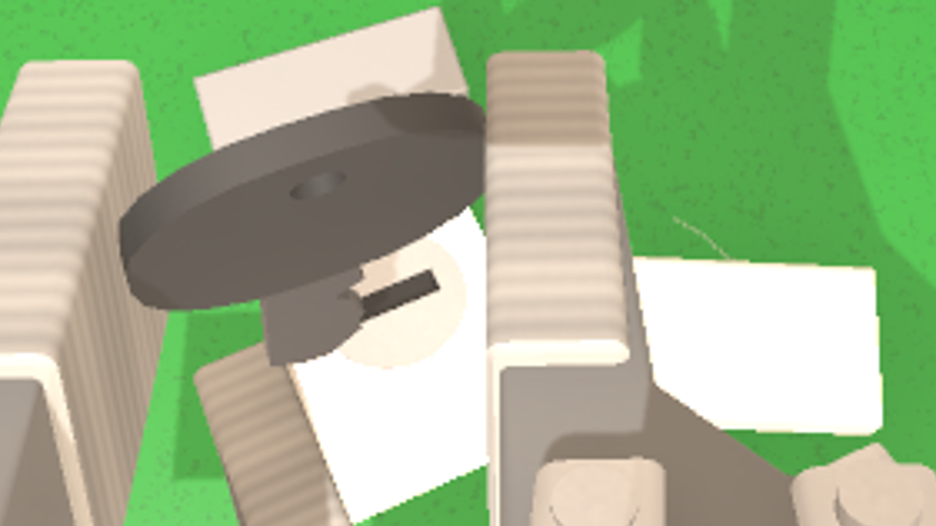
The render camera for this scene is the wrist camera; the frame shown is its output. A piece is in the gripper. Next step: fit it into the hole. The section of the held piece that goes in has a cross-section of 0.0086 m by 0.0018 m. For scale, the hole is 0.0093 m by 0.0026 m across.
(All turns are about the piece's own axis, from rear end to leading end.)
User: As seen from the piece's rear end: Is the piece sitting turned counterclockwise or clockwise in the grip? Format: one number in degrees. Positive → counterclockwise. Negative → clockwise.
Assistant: +20
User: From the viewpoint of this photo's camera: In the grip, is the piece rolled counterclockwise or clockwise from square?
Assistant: counterclockwise
